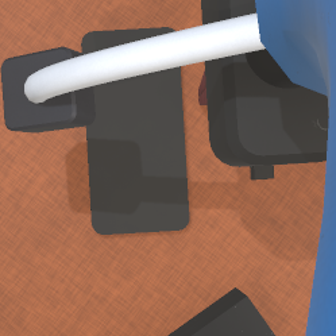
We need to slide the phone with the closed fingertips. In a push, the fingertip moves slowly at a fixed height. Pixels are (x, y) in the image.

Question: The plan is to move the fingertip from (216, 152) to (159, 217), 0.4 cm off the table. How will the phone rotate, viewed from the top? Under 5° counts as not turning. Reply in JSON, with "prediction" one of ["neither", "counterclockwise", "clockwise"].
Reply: {"prediction": "clockwise"}
